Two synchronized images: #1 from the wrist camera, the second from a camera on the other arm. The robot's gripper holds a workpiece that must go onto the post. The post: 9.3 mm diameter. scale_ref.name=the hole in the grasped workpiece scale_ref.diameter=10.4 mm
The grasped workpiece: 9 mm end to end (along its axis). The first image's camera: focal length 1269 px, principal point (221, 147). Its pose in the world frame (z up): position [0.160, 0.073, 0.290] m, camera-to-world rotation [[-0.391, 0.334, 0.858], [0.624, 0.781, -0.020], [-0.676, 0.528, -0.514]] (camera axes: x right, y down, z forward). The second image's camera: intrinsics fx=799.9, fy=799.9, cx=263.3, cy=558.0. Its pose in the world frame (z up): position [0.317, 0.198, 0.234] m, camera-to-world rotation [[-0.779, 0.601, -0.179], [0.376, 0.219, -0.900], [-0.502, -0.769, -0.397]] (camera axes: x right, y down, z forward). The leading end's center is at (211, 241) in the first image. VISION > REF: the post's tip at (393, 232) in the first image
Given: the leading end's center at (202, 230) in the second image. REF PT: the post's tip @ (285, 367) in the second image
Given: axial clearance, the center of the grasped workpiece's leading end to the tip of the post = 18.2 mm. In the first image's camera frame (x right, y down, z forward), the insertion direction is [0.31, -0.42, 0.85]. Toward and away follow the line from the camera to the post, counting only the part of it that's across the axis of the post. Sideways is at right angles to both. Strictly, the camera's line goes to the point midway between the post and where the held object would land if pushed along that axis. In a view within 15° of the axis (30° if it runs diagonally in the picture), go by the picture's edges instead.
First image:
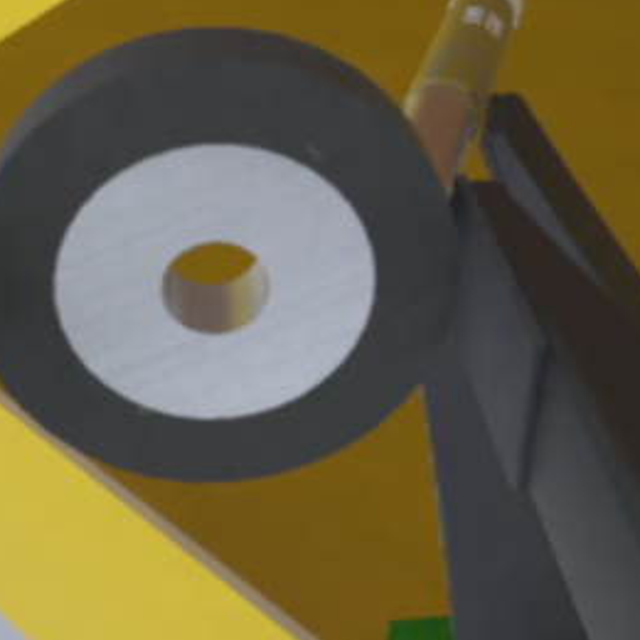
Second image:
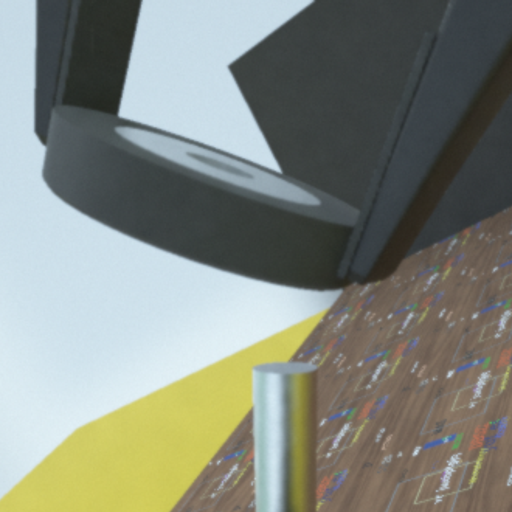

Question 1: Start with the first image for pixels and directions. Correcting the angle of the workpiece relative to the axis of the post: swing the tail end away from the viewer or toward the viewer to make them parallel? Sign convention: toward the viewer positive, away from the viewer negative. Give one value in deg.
-9
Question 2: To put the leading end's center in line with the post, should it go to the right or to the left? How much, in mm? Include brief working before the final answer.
Leading end at (211, 241), post at (393, 232)
Gap along the axis ≈ 18.2 mm
Pushed straight on, it lands at (262, 163)
Its miss has a component of 147.7 px to the left
Scale that way ≈ 8.91 px/mm
Offset = 147.7 / 8.91 = 16.6 mm
Answer: 16.6 mm right
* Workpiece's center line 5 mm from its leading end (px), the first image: (213, 266)
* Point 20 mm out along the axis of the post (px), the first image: (353, 329)
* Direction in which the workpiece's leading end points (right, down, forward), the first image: [-0.05, -0.43, 0.90]
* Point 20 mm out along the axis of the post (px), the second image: (283, 215)
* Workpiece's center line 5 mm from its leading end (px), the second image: (212, 195)
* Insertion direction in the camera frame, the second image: [0.02, 0.92, 0.40]
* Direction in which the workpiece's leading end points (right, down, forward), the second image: [-0.32, 0.81, 0.49]
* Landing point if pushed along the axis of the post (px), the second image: (208, 355)
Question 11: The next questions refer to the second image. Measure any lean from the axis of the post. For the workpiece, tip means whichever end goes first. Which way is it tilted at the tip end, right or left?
left
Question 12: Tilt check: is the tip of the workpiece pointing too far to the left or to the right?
left
